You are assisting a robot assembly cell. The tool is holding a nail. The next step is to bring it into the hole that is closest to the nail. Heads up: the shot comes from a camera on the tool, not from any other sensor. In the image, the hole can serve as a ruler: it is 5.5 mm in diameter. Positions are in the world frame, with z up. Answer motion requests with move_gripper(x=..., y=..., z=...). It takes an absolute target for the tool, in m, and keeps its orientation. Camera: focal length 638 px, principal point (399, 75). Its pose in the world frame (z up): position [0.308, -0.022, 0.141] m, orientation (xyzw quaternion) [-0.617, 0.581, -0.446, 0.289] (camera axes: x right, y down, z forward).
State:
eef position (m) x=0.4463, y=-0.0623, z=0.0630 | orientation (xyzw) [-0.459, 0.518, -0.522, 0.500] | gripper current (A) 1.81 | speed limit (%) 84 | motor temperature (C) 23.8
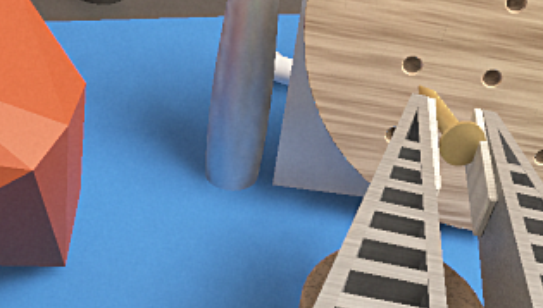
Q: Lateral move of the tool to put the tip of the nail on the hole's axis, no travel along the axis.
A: move_gripper(x=0.4463, y=-0.0614, z=0.0631)
